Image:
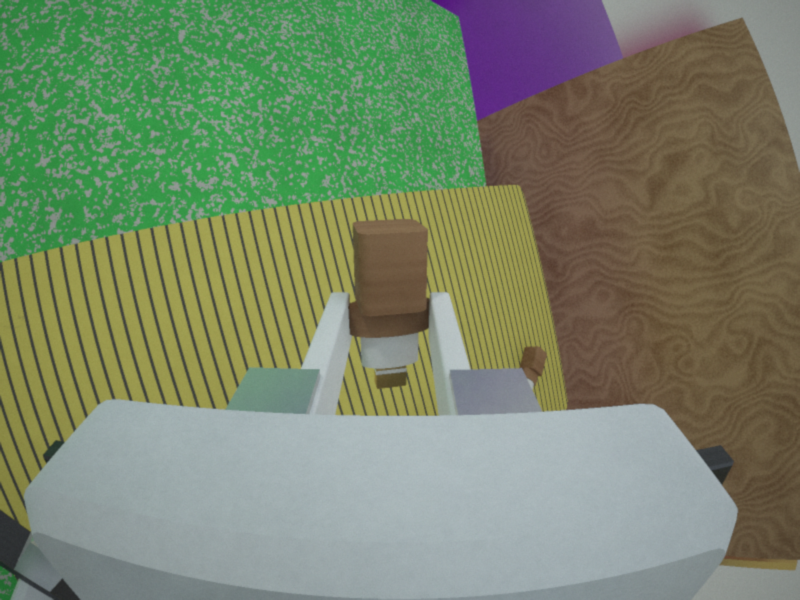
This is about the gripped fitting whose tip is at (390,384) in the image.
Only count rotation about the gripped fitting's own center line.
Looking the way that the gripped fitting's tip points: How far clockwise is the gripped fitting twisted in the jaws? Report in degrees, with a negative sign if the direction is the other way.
-12.5
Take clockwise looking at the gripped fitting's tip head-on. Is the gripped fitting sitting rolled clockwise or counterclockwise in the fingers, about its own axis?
clockwise
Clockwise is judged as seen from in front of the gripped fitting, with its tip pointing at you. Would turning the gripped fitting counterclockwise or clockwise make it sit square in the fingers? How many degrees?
12.5° counterclockwise
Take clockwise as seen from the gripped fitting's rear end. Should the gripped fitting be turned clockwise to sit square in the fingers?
yes
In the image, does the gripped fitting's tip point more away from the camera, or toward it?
away
